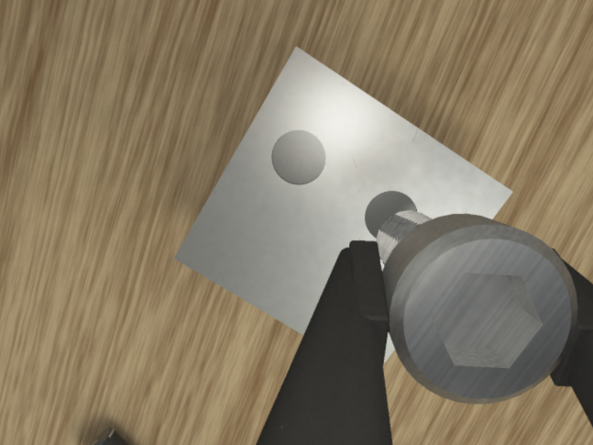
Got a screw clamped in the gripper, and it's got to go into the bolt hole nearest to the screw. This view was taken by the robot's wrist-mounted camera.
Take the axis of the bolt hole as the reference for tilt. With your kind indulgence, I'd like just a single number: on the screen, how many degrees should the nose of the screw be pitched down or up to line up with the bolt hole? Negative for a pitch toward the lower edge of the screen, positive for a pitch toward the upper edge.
+5°

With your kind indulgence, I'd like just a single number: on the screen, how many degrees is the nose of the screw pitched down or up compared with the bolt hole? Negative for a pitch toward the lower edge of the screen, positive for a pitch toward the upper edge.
-5°

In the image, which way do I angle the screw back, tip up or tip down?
Tip up

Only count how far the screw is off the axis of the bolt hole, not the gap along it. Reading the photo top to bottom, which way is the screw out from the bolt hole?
Toward the top
